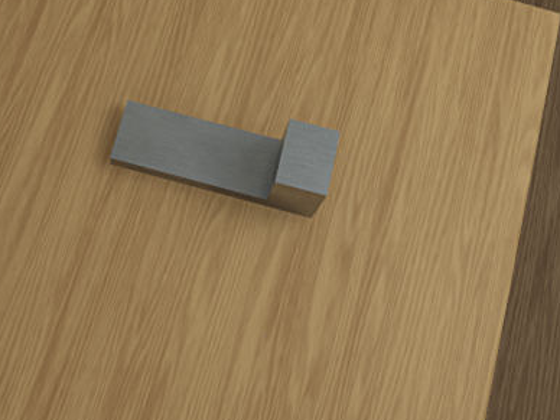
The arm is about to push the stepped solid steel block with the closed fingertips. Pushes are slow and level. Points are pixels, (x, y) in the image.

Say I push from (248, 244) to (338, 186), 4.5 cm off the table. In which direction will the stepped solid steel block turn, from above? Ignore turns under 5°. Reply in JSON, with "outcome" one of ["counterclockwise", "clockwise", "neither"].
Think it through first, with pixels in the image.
In the image, it goes mostly right.
The center of mass is at (250, 161). Projected to the push's height, it's at (255, 147).
The push's line passes below the center of mass.
Pushing right, below the center of mass, turns it counterclockwise.
Answer: {"outcome": "counterclockwise"}
